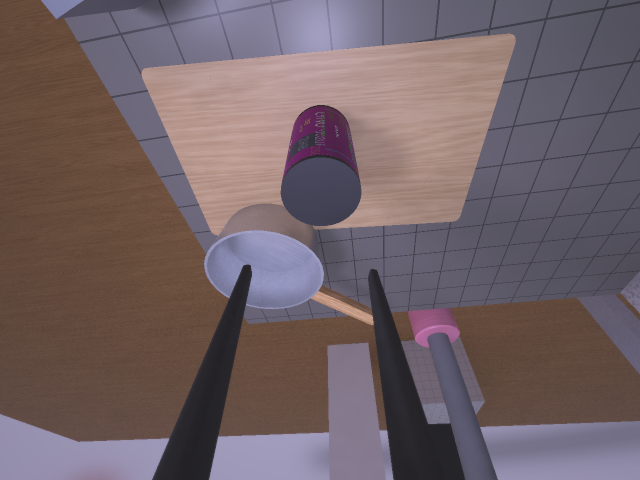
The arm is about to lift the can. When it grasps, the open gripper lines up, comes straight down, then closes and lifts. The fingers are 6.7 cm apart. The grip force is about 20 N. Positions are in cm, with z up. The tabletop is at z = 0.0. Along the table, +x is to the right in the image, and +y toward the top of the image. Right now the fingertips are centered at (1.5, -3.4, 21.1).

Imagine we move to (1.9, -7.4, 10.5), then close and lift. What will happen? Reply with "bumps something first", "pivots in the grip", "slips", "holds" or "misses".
slips
